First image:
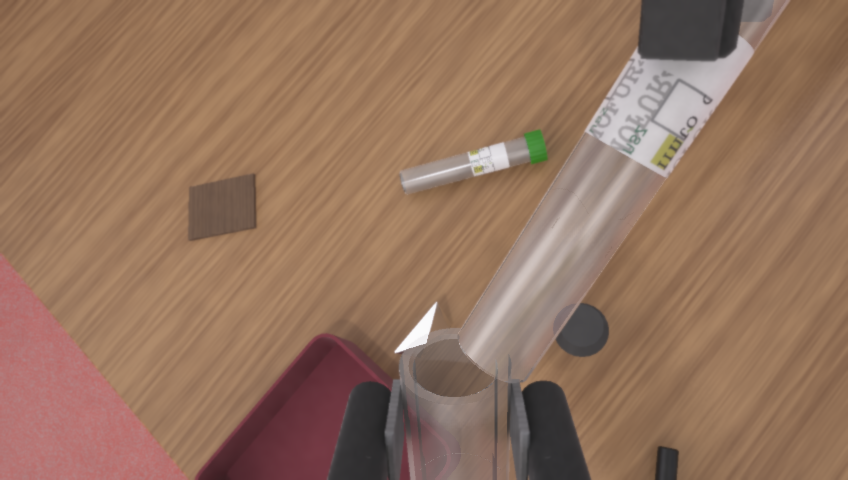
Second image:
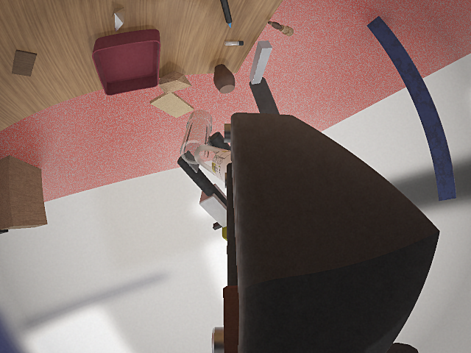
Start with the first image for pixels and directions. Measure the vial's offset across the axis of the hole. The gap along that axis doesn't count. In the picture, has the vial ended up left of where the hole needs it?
No

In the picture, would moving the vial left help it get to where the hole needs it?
Yes

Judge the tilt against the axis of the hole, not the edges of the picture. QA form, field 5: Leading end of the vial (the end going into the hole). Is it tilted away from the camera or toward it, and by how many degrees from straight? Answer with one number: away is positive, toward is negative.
-13°

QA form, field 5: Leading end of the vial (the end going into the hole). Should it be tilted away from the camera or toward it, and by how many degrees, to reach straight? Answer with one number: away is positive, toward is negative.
13°

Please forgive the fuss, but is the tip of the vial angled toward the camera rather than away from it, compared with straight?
Yes

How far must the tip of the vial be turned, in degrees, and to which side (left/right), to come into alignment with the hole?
31 degrees, right

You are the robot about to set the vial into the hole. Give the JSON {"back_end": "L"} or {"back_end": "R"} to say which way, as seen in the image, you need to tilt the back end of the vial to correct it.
{"back_end": "L"}

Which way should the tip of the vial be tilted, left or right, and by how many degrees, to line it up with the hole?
Right, 31 degrees

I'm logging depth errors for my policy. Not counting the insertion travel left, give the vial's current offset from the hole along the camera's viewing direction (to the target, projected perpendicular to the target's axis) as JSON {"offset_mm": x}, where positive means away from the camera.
{"offset_mm": -4}
